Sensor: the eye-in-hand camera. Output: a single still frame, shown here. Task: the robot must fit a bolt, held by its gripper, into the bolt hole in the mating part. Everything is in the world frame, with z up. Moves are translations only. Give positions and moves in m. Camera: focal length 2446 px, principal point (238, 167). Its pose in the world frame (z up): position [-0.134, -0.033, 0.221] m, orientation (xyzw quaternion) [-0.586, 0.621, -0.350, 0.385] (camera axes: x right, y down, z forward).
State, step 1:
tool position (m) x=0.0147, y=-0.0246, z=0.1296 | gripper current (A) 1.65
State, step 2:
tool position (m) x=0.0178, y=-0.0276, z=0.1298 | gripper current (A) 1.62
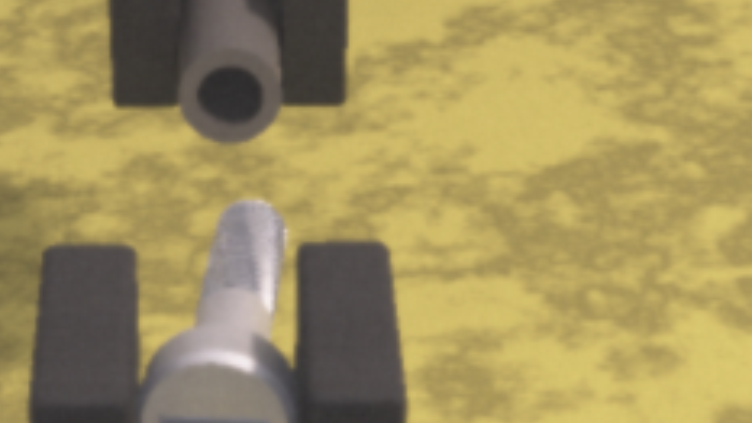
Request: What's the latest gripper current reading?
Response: 1.62 A
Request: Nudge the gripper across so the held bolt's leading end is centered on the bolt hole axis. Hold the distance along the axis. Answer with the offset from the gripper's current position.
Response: x=0.0000, y=0.0014, z=0.0001
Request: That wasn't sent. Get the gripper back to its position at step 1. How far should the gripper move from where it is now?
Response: x=-0.0031, y=0.0030, z=-0.0002
